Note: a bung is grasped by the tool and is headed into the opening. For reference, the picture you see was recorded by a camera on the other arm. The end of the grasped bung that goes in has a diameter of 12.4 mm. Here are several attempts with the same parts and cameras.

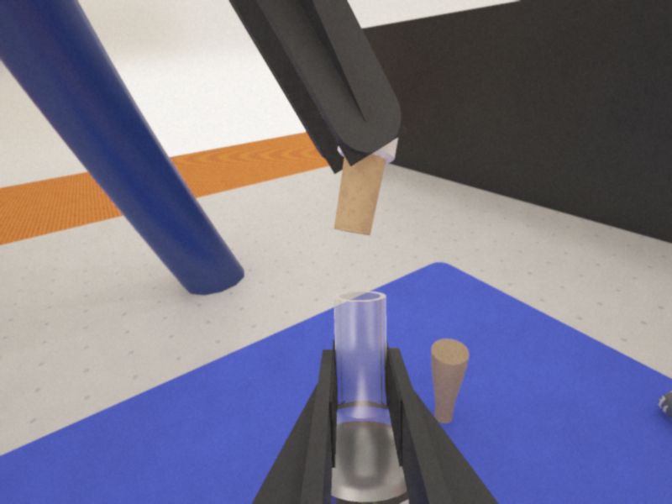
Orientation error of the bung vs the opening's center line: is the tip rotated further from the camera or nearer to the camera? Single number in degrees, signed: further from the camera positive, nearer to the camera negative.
-3

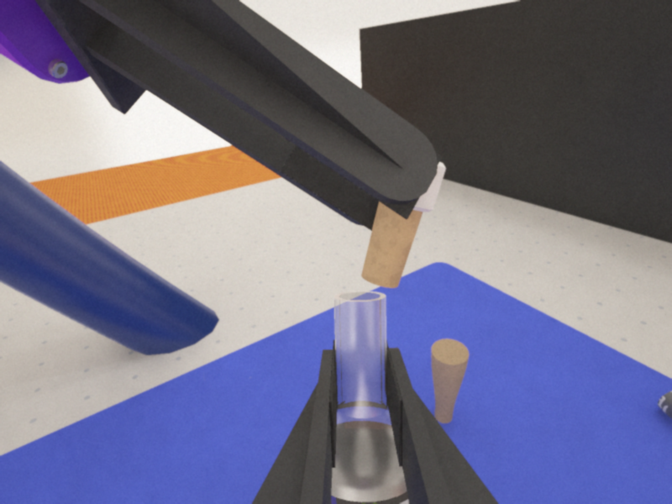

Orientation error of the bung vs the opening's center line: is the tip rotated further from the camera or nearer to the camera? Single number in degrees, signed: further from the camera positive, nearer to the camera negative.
8

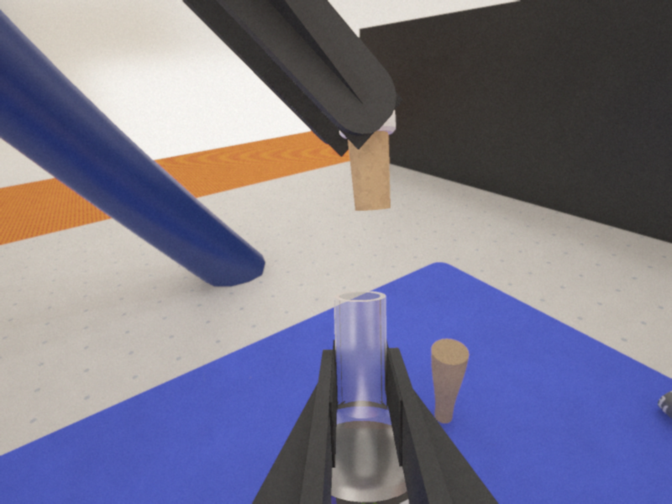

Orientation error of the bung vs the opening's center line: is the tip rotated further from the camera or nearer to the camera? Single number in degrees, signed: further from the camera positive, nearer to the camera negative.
5

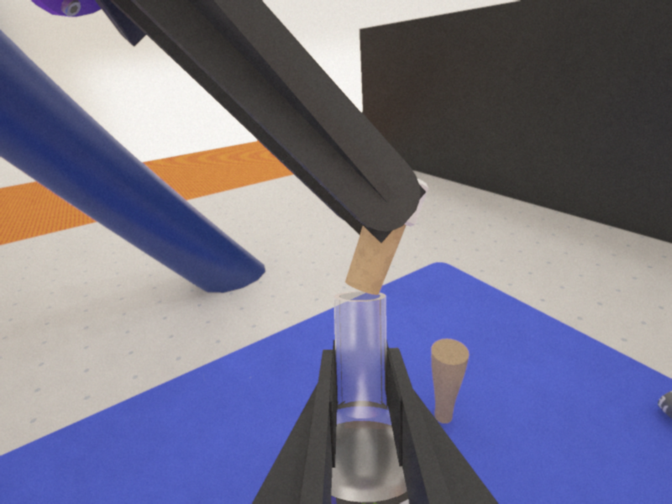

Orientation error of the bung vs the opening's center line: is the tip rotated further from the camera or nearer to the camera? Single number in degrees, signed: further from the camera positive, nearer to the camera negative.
1

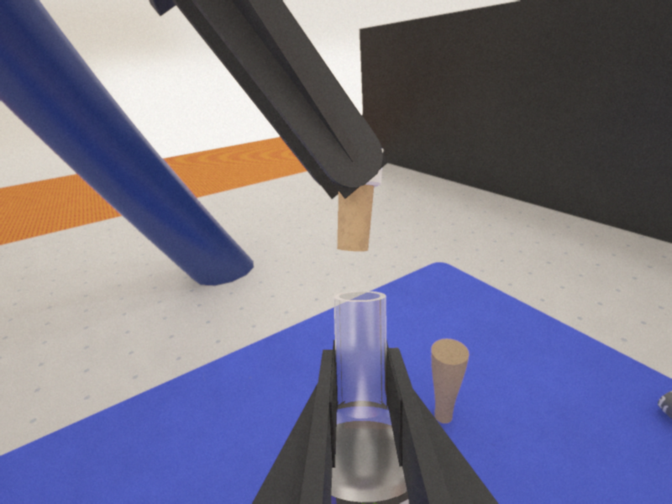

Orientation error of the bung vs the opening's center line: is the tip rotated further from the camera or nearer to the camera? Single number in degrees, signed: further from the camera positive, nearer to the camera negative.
2

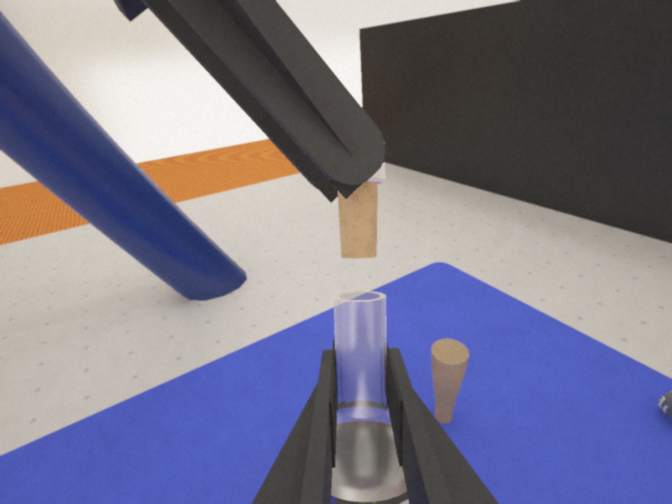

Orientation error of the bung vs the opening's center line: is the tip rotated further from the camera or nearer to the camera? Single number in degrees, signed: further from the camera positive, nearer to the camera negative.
0

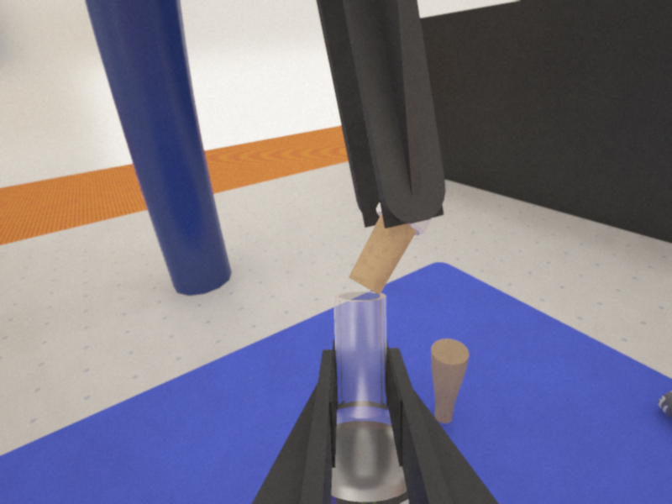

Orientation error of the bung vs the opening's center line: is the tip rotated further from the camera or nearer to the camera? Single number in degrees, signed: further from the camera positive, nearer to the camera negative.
-11

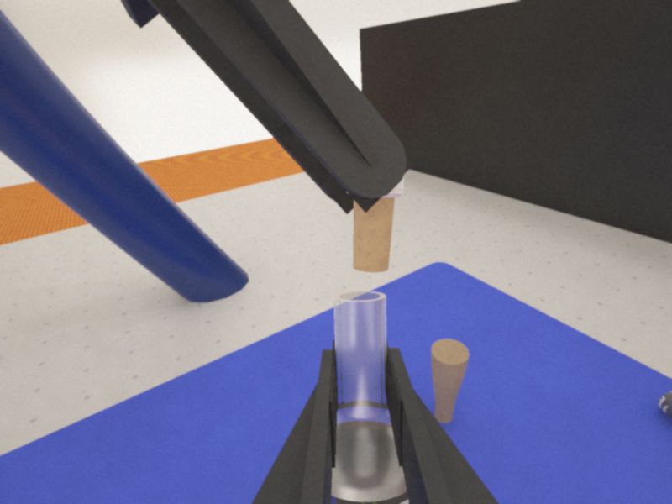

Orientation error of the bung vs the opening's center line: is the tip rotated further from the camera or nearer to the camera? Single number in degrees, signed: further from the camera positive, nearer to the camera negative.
7
